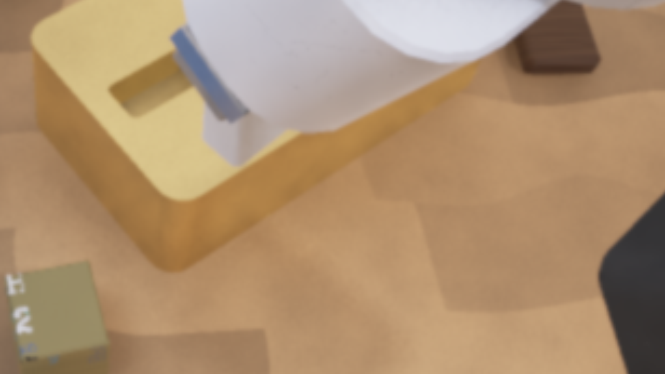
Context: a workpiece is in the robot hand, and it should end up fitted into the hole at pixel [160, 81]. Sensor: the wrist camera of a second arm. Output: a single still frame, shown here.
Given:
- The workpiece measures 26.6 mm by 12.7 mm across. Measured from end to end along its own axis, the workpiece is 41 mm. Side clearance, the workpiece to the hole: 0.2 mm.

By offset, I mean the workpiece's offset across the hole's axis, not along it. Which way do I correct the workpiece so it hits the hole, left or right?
left
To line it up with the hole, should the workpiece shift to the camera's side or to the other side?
the other side
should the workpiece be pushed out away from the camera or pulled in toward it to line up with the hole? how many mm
pushed out away from the camera, 24.4 mm
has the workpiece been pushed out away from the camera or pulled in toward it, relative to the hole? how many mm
pulled in toward the camera, 24.4 mm
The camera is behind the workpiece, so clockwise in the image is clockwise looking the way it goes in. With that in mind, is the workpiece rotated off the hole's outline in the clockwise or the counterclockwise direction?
It's rotated off in the counterclockwise direction.
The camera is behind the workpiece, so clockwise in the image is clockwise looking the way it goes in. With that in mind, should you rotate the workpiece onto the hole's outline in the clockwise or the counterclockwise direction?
Rotate it in the clockwise direction.
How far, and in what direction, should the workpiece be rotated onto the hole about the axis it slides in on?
5 degrees clockwise
